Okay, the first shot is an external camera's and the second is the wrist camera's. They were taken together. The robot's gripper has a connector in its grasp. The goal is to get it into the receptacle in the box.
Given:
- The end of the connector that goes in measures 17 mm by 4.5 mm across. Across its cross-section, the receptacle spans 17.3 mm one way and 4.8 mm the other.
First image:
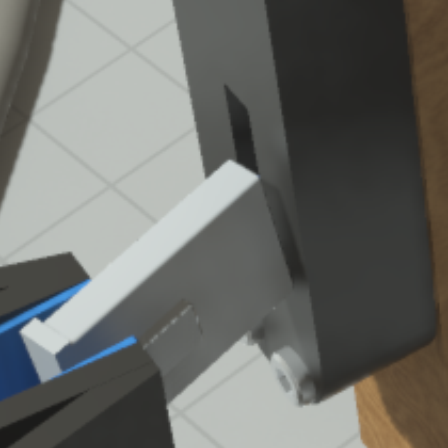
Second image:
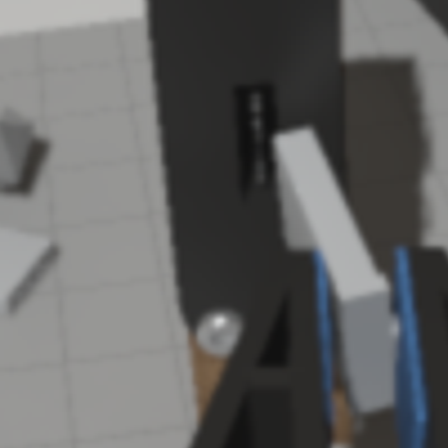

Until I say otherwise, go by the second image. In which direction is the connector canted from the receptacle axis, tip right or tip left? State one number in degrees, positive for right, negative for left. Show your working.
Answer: Tip at (298, 185)
20 mm back along its center line: (347, 303)
If it were straight, that would be at (301, 299)
The difference has a component of 46.2 px right
At about 9.4 px/mm, that's 46.2 / 9.4 = 4.9 mm
Its back end leans asin(4.9 / 20) = 14° that way, so its tip points left
Answer: -14

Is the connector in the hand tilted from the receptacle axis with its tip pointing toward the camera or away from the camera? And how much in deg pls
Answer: Toward, 4 degrees

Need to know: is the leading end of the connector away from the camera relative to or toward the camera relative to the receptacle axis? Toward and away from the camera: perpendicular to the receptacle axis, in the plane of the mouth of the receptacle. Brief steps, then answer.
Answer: The second image: tip at (298, 185), receptacle at (258, 146)
The first image: tip at (263, 224), receptacle at (246, 158)
Let g be the gap along the axis, d the offset away from the second image's camera, and s the offset to the right in the second image
s ≈ 4.6 mm
In the second image it looks 4.6 mm out along the axis: 0.59 g + 0.81 d - 0.02 s = 4.6
In the first image it looks 1.4 mm out along the axis: 0.96 g + 0.21 d - 0.18 s = 1.4
Solving: g = 1.3 mm, d = 4.9 mm
Answer: Away

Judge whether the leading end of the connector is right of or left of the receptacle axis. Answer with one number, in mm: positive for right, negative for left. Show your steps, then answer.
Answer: Tip at (298, 185), receptacle at (258, 146)
Gap along the axis ≈ 1.3 mm
Pushed straight in, it lands at (297, 179)
Its miss has a component of 39.1 px right
Scale that way ≈ 8.56 px/mm
Offset = 39.1 / 8.56 = 4.6 mm
Answer: 4.6

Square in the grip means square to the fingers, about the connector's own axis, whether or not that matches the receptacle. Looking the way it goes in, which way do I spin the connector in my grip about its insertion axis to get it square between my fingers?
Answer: Clockwise

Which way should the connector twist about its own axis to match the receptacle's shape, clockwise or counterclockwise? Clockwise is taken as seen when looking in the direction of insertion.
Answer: Clockwise

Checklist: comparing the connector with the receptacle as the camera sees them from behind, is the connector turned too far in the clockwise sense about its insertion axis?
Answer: No

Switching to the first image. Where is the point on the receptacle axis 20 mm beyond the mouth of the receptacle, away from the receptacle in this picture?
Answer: (69, 247)

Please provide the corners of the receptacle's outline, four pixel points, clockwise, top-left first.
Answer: (223, 81), (248, 109), (268, 231), (244, 203)

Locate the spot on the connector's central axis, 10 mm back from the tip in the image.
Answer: (192, 287)

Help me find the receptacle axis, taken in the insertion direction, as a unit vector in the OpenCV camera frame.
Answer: [0.86, -0.46, 0.23]

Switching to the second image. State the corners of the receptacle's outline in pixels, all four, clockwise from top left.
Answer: (233, 85), (275, 83), (281, 203), (241, 205)

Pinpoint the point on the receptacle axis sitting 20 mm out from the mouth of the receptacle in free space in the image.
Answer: (257, 257)

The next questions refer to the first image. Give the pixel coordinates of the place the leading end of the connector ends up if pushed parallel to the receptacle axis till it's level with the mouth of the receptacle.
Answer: (274, 218)

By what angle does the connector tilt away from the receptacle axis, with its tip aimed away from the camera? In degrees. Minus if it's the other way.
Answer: 6

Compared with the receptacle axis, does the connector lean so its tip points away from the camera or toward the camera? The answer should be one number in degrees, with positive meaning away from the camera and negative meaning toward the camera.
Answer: 6

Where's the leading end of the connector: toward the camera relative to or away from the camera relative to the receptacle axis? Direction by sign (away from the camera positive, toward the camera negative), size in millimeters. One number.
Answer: 0.8
